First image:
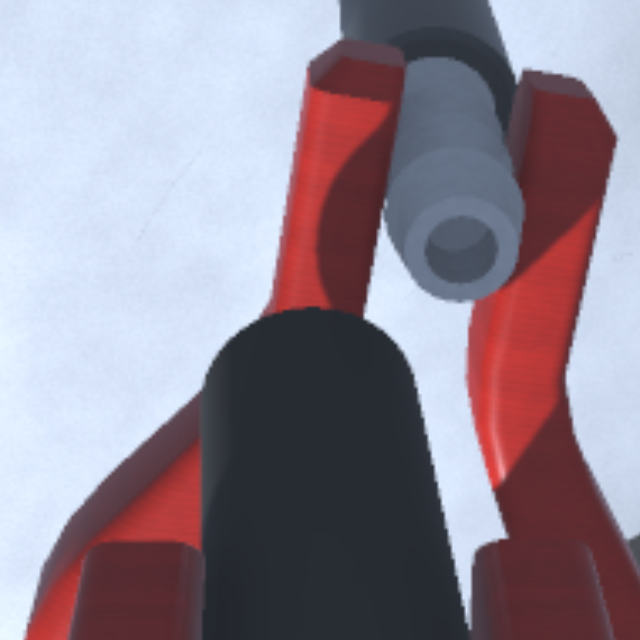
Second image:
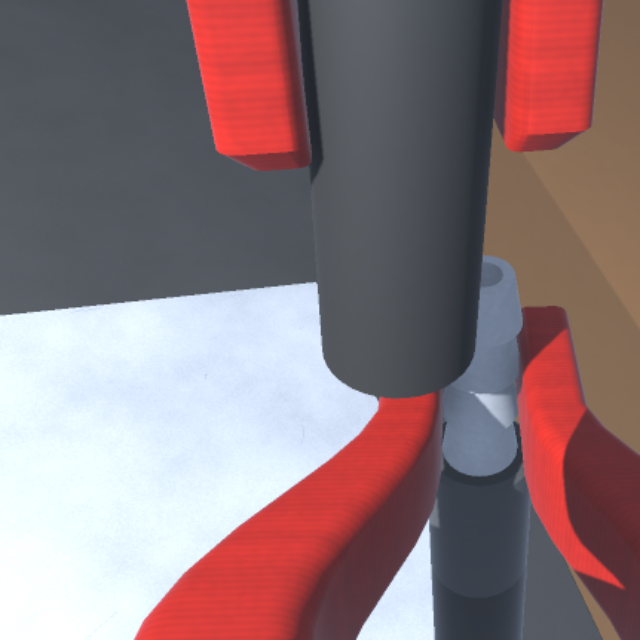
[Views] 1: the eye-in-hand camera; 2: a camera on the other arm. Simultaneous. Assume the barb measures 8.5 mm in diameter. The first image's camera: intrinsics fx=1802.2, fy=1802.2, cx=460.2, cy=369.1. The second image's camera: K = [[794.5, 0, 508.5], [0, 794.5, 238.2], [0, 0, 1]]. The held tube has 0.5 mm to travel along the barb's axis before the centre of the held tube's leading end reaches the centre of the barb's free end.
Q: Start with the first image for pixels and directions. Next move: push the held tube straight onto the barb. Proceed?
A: No. Tilt the held tube's tail end 3° to the left and 2° nearer to the camera, pivoting on its leading end. Shift the held tube 9.6 mm to the right and 8.6 mm nearer to the camera. Then slide it straight on.
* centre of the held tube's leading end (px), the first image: (309, 401)
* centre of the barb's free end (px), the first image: (461, 250)
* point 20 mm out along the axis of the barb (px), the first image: (493, 412)
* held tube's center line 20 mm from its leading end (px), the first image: (330, 599)
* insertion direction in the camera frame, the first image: [-0.08, -0.45, 0.89]
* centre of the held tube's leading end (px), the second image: (399, 345)
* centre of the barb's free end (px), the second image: (481, 274)
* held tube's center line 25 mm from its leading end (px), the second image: (401, 66)
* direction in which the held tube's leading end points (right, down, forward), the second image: [-0.08, 0.82, 0.57]
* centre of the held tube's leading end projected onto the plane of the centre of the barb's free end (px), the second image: (400, 349)
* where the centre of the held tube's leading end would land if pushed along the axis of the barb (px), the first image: (309, 397)
